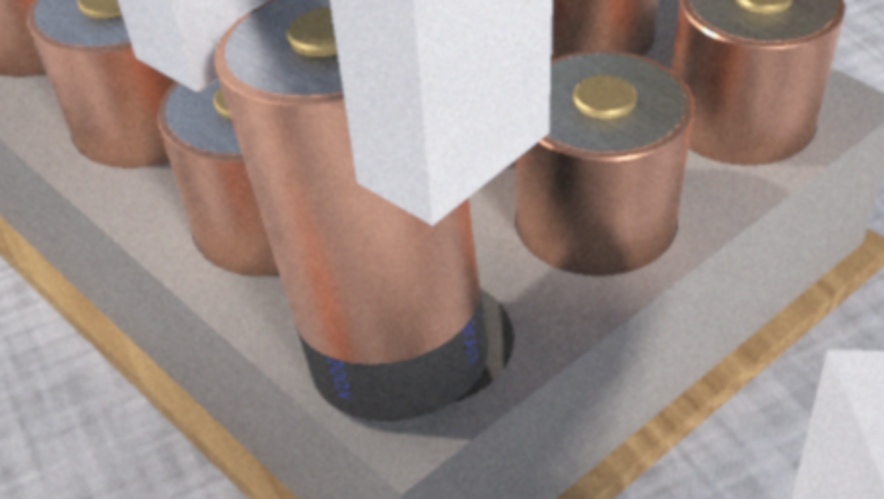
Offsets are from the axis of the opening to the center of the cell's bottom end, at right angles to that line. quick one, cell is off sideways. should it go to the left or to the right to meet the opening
to the right
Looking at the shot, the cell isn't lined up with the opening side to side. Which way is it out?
Left
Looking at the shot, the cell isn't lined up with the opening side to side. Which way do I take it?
Right
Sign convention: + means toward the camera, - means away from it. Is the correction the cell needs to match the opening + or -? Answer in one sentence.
The correction is -.
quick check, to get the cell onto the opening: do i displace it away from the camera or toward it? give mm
away from the camera, 4 mm
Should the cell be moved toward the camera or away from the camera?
away from the camera
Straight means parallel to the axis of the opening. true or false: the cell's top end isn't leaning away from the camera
false
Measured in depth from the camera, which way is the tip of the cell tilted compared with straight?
Toward the camera
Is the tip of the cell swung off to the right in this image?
Yes.
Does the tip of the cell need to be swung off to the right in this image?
No.
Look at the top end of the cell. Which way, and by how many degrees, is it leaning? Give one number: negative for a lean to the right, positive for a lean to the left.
+3.6°
